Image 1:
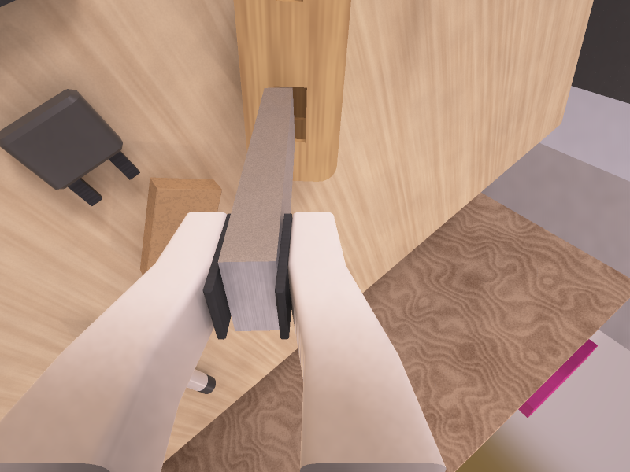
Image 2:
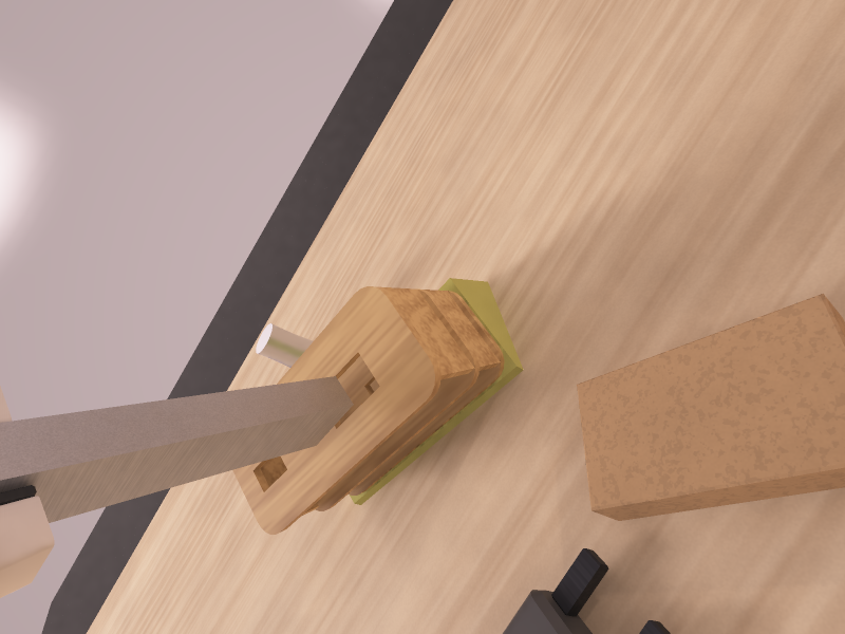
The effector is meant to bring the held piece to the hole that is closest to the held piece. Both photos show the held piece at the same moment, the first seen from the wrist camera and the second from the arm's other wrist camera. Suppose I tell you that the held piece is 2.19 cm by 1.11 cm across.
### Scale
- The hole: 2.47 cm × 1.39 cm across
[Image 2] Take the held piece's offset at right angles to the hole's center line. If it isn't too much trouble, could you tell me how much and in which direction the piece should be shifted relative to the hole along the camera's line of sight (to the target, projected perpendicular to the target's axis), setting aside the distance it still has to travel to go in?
2.0 mm toward the camera
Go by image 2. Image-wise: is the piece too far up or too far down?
Too far down
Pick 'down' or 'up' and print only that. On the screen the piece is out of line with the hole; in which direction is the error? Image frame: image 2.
down
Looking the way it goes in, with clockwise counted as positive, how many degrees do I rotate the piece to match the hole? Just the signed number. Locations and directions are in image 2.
+3
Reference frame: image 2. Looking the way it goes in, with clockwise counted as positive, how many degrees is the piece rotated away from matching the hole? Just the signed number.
-3
